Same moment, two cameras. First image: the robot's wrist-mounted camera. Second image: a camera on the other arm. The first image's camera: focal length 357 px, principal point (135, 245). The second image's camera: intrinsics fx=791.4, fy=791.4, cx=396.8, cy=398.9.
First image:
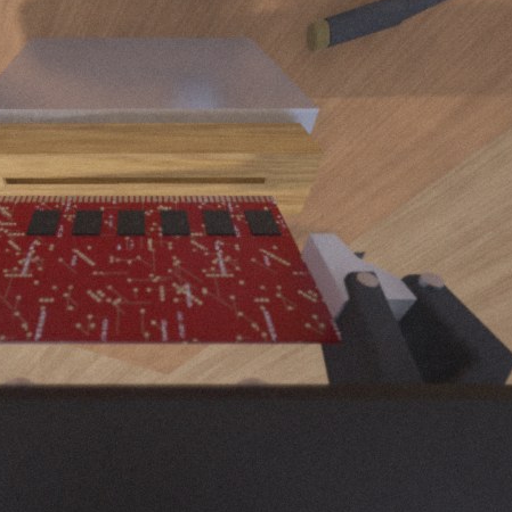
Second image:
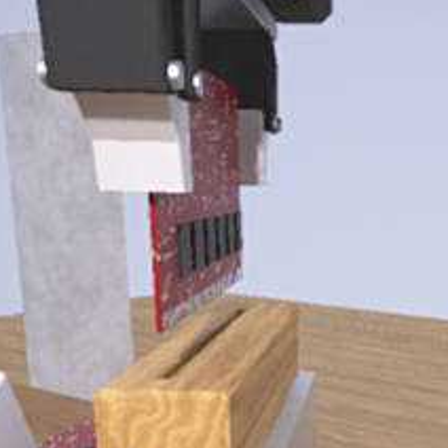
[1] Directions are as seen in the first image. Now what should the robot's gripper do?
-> It's lined up and straight, so guide it straight in.
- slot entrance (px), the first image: (135, 181)
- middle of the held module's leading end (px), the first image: (135, 197)
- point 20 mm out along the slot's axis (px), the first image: (135, 214)
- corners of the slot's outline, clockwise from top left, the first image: (8, 178), (262, 178), (260, 184), (9, 185)
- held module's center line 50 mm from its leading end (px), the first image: (135, 309)
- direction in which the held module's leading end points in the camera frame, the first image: [0.00, -0.67, 0.74]
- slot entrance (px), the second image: (210, 336)
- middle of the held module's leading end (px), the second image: (208, 299)
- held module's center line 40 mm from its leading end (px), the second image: (202, 148)
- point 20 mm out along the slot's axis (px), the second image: (207, 264)
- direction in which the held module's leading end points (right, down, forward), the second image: [-0.02, 0.96, 0.27]
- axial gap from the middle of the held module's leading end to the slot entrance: 10.2 mm
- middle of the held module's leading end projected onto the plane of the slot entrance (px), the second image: (210, 336)
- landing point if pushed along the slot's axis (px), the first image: (135, 181)

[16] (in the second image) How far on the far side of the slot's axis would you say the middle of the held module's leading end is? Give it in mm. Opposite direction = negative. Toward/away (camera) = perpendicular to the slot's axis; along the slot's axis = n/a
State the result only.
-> 0.1
